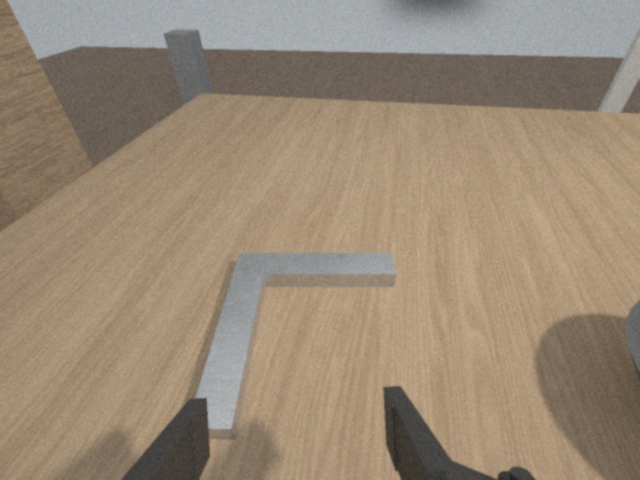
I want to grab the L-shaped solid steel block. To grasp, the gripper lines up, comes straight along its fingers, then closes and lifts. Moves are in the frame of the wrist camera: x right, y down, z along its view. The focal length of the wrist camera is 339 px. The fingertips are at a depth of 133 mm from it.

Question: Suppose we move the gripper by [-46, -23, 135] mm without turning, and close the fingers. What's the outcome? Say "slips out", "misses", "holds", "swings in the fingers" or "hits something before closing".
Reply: holds

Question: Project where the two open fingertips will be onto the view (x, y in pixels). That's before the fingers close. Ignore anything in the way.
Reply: [206, 303] and [293, 298]

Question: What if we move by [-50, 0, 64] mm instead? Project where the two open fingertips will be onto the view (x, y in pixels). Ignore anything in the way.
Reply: [158, 366] and [278, 359]

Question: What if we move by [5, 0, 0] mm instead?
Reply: [221, 426] and [397, 415]

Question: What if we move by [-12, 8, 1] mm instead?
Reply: [177, 446] and [352, 435]
